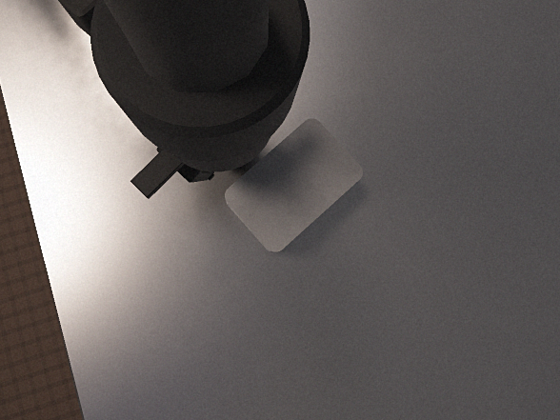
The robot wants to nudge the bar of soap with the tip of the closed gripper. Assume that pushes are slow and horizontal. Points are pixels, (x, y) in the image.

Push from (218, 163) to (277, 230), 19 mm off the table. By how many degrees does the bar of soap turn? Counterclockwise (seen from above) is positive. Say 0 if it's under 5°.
52
